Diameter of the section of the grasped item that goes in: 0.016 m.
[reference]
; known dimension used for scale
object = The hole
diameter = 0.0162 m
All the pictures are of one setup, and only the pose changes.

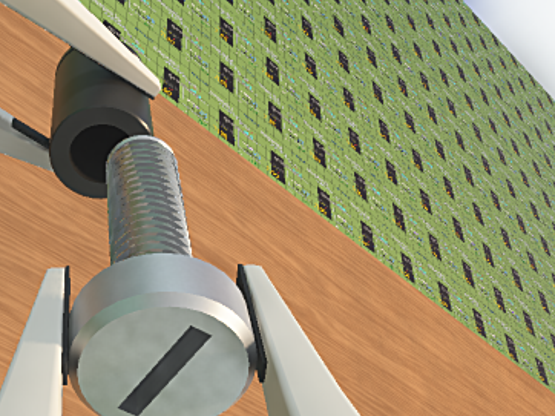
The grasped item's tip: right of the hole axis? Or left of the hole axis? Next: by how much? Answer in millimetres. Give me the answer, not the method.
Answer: Right, 8.9 mm
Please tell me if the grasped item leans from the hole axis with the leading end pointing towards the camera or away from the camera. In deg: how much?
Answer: 0°
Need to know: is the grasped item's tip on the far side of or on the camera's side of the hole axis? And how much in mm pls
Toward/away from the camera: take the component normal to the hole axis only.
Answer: Camera's side, 5.3 mm

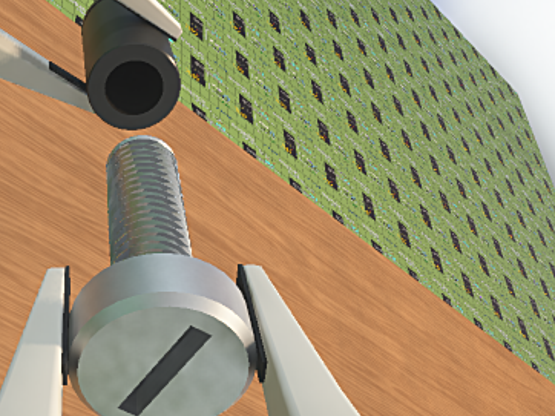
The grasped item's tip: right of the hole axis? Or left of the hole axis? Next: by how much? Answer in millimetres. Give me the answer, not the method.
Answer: Left, 1.9 mm
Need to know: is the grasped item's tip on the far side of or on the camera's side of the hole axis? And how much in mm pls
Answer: Camera's side, 4.3 mm

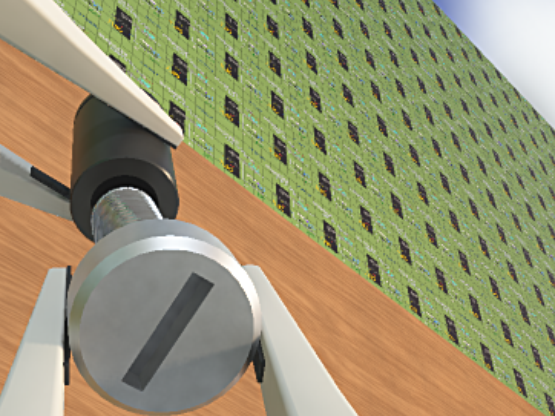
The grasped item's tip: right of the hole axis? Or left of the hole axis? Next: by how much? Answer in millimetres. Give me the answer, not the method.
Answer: Left, 0.1 mm
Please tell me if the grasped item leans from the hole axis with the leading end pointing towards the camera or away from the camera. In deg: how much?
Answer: Away, 16°
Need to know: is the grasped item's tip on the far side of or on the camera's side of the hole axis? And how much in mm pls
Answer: Camera's side, 0.1 mm

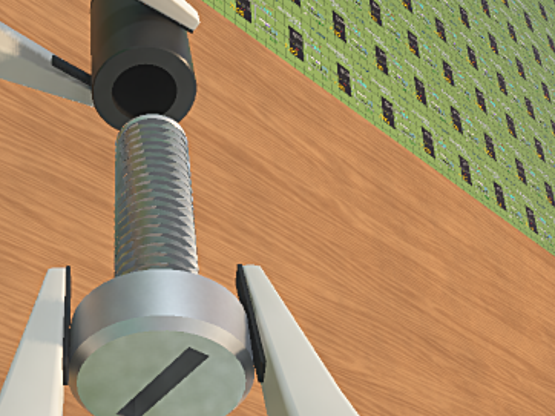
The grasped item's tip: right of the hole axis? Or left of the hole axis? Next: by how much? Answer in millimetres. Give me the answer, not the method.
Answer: Right, 0.5 mm
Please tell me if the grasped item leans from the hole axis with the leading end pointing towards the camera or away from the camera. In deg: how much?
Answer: Away, 1°
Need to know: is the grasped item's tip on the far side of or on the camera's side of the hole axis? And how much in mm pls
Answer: Camera's side, 4.7 mm

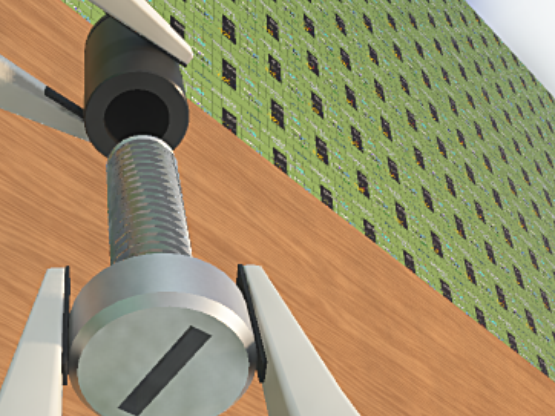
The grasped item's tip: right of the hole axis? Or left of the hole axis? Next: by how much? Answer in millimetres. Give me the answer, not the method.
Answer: 0.0 mm
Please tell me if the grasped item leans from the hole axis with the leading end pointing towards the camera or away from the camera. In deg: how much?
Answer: 0°
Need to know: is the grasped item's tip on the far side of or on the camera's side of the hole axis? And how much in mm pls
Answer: 0.0 mm

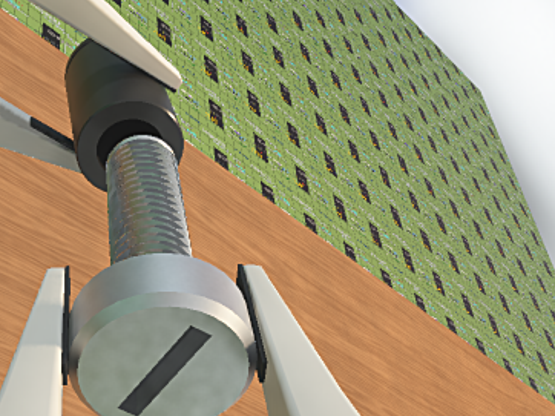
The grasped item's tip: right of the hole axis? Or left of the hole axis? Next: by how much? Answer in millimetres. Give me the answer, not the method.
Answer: Right, 1.6 mm
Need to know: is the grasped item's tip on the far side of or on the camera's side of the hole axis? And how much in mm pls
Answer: Camera's side, 2.6 mm

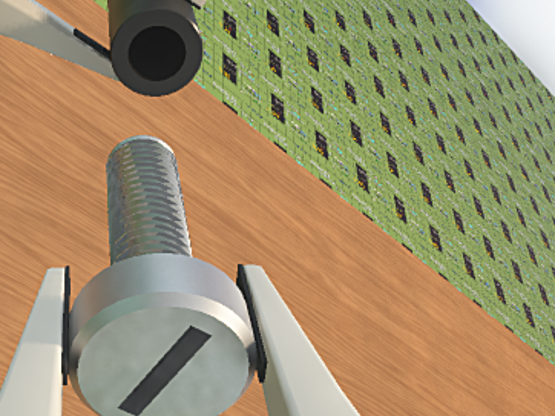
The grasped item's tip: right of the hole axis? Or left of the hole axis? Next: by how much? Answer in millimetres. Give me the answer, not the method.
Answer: Left, 7.5 mm
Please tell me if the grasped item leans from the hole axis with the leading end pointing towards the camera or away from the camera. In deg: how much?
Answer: 0°
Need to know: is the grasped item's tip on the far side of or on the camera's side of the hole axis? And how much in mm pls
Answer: Far side, 1.4 mm

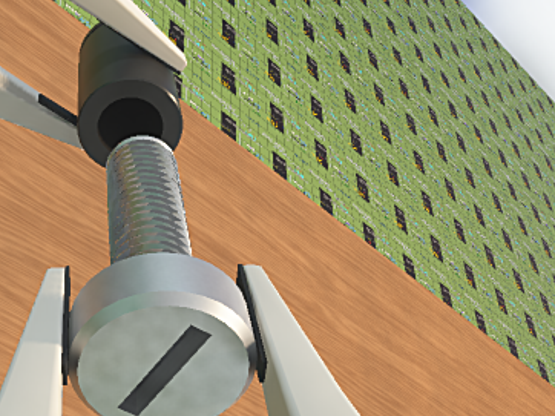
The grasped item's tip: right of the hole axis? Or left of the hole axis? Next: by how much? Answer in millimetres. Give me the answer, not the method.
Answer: Right, 1.8 mm
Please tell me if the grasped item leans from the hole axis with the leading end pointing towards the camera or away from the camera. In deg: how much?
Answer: 0°
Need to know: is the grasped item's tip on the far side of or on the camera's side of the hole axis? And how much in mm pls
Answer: Camera's side, 0.9 mm
